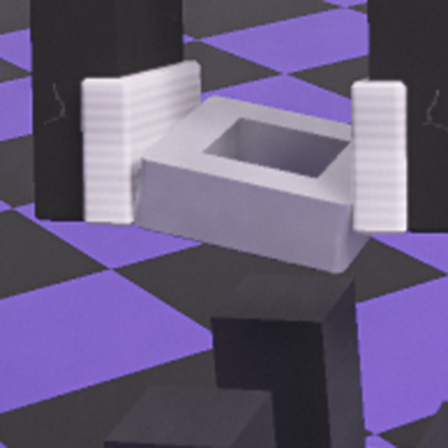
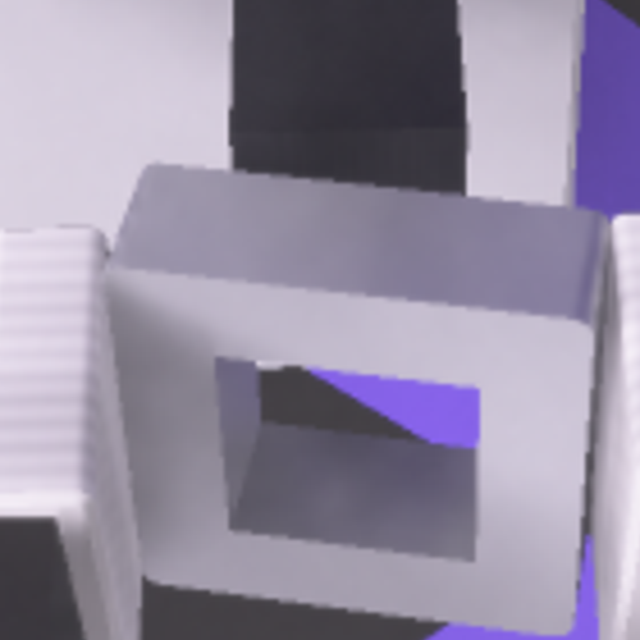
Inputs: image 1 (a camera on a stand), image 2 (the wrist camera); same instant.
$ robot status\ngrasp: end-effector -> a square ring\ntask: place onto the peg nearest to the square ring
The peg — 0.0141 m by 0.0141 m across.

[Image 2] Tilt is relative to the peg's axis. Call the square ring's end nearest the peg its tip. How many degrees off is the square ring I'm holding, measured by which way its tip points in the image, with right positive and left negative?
12°
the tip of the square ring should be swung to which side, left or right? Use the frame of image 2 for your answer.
left
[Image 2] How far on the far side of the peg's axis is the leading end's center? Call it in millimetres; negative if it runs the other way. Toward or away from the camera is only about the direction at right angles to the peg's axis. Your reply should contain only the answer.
1.1
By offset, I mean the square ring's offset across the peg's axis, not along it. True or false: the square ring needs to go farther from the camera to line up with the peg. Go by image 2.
False
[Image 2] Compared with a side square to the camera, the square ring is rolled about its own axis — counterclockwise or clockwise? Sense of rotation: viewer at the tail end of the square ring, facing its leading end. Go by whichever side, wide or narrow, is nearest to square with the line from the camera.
counterclockwise
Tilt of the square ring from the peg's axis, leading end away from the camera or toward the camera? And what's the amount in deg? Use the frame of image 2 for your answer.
toward, 1 degree
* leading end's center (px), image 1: (269, 214)
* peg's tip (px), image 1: (283, 297)
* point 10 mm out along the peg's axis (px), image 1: (277, 220)
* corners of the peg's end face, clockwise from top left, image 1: (247, 273), (354, 277), (321, 321), (210, 317)
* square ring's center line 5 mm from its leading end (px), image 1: (274, 176)
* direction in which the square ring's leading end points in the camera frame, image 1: [-0.13, 0.95, 0.28]
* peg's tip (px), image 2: (350, 220)
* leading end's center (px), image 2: (376, 352)
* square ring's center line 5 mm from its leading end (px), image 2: (361, 413)
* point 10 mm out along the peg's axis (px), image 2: (353, 334)
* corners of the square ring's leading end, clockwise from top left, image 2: (139, 157), (614, 208), (590, 526), (175, 474)
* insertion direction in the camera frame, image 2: [-0.02, -0.71, 0.71]
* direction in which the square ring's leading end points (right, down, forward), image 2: [0.18, -0.71, 0.68]
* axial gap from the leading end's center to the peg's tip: 10.4 mm
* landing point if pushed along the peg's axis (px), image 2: (373, 233)
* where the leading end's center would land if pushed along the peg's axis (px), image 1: (275, 293)
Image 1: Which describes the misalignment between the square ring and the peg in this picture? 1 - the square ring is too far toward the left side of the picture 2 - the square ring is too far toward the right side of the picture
1
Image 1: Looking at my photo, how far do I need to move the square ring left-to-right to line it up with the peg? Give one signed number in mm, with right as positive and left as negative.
+0.9 mm
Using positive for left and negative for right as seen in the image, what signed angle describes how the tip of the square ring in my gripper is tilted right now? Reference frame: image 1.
11°
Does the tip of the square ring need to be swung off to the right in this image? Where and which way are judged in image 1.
Yes.
